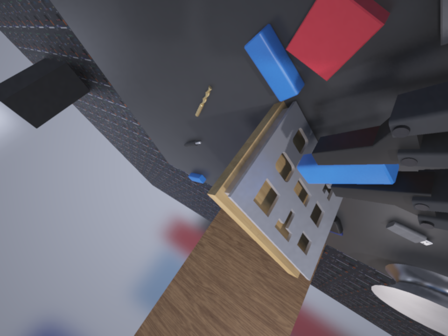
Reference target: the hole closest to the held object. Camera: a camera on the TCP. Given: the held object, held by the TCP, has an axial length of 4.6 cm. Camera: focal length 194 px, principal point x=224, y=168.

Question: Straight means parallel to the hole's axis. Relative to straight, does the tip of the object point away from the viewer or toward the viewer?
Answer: away
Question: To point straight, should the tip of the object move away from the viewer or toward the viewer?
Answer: toward
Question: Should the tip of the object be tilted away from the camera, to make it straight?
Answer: No
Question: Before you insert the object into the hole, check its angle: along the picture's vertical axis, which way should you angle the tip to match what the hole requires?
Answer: Up
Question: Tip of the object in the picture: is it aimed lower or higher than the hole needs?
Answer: lower
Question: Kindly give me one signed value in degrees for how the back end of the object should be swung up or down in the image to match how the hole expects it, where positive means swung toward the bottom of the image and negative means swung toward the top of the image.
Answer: +3°
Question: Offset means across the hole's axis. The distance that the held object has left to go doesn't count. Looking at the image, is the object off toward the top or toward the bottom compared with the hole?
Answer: It's off toward the bottom of the image.
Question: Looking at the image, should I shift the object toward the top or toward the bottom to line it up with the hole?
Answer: Shift it toward the top of the image.
